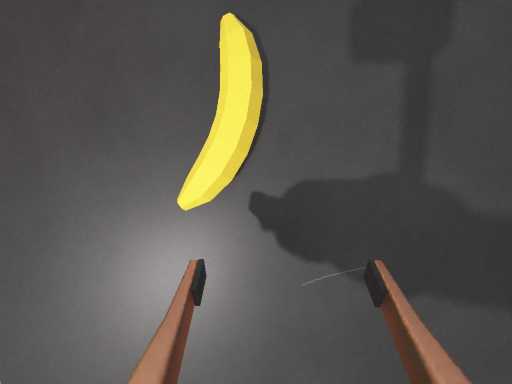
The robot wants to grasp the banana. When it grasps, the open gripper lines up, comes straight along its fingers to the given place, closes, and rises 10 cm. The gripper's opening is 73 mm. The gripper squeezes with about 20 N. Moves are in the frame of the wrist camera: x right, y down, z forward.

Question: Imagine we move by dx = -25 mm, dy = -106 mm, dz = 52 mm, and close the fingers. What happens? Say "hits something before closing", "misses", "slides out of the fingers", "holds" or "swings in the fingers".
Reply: holds

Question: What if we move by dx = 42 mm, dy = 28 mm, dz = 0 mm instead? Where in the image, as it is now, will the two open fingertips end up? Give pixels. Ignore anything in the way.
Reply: (296, 328) and (457, 330)

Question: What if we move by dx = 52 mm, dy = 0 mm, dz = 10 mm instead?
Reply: (314, 261) and (464, 262)

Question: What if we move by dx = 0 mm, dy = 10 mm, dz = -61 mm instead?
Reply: (157, 379) and (471, 383)

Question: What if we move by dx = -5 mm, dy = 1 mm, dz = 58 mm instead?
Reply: (214, 244) and (323, 244)
